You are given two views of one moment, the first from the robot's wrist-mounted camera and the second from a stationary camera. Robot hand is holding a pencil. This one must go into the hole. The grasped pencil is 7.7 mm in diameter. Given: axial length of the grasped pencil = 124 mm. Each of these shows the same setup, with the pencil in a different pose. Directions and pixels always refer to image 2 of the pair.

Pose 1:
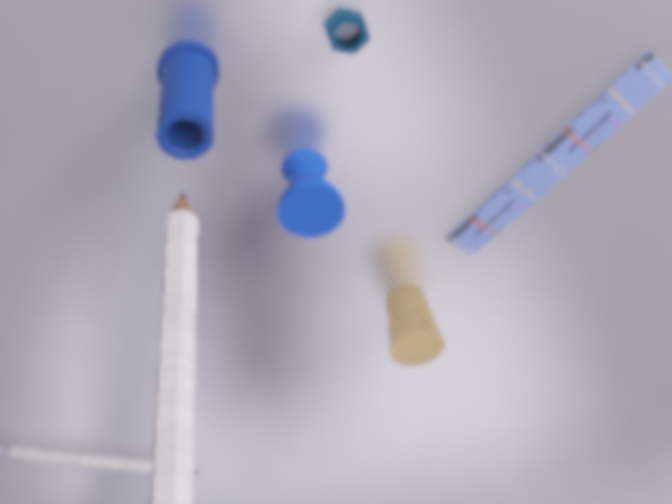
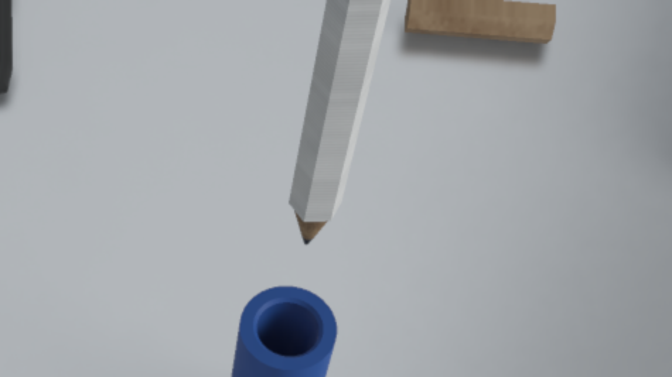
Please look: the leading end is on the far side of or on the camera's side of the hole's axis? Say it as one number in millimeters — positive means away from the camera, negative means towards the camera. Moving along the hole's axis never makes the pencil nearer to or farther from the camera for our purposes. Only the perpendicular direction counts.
0.0
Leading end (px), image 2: (306, 242)
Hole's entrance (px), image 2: (288, 327)
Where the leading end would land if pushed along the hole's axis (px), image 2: (288, 327)

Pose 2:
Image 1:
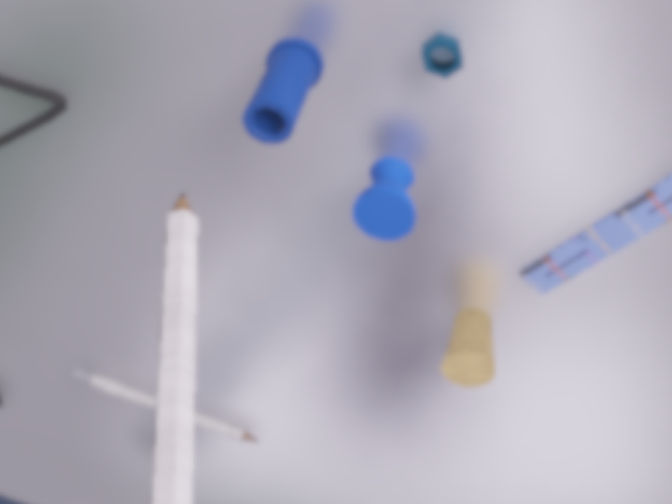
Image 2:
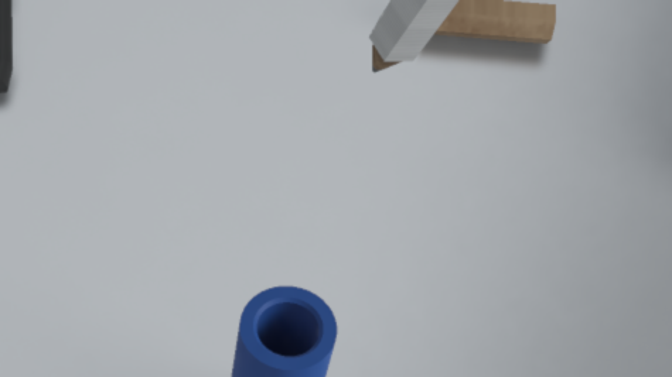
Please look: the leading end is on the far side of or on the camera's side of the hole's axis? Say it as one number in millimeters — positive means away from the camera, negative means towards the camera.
13.2
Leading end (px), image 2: (374, 70)
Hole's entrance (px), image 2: (288, 327)
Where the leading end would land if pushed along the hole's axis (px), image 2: (326, 267)

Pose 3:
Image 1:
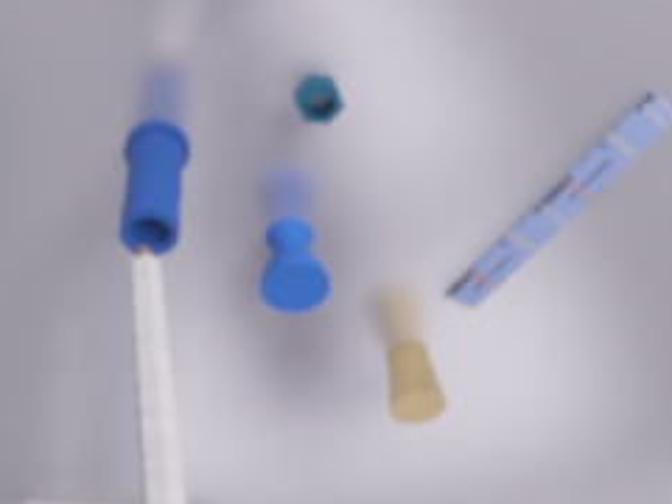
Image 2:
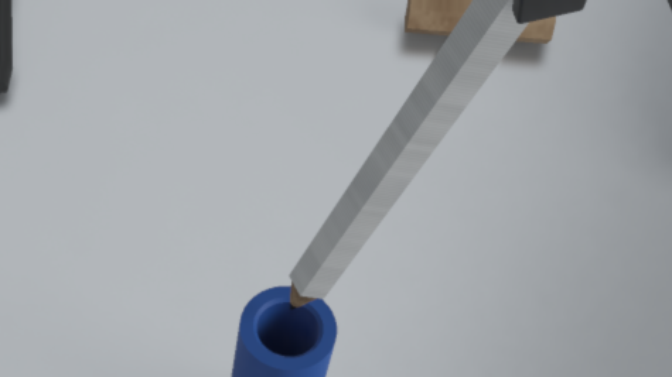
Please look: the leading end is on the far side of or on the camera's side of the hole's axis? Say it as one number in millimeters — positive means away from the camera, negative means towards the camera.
1.5
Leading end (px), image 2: (291, 307)
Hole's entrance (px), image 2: (288, 327)
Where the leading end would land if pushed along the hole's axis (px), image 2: (289, 319)
